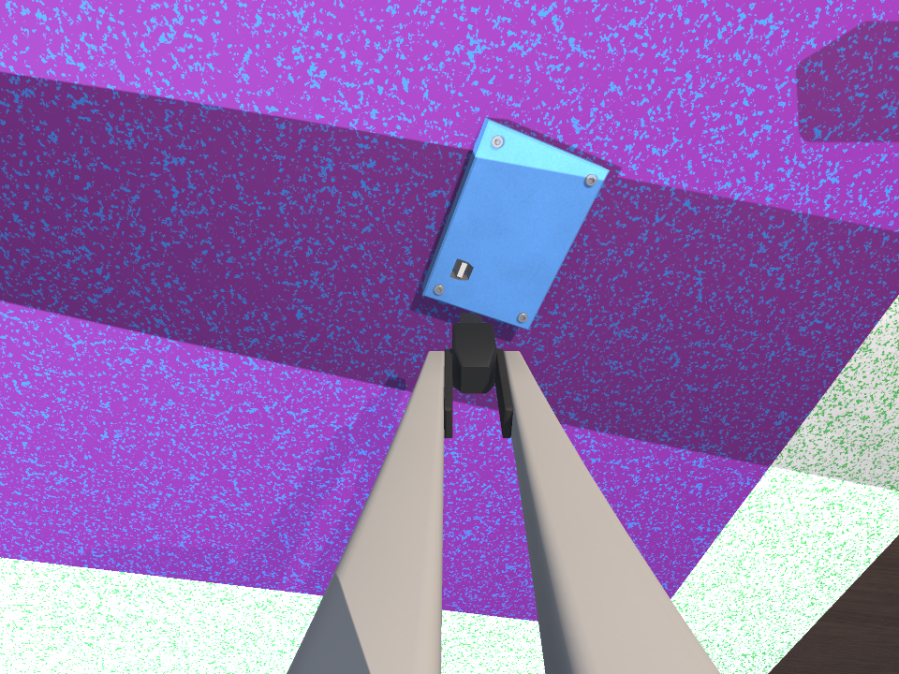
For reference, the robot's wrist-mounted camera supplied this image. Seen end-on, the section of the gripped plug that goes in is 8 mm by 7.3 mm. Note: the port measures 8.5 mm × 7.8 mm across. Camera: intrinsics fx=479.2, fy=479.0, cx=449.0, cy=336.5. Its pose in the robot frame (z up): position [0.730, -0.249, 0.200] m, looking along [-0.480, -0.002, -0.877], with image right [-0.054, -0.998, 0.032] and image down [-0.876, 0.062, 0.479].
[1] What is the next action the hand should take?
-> Tilt the gripped plug's back end 2 degrees to the right and 2 degrees toward the viewer, pivoting on its tip. Turn it 21 degrees clockwise, as seen from its back end. Shift the gripped plug 1 mm toward the viewer. Then slide it straight in.
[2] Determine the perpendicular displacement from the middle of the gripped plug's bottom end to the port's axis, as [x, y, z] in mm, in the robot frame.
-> [1.3, 0.2, 0.0]
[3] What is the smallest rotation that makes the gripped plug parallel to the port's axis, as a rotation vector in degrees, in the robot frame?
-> [2, 3, 0]
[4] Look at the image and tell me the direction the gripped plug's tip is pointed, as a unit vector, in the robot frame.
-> [0.05, -0.03, -1.00]
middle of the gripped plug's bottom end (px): [470, 323]
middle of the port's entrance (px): [462, 270]
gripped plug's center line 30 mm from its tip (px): [474, 377]
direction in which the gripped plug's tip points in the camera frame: [0.00, -0.52, 0.85]
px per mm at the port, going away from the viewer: 2.3
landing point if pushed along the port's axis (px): [462, 273]
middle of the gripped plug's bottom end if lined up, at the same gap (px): [469, 320]
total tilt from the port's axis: 3 degrees
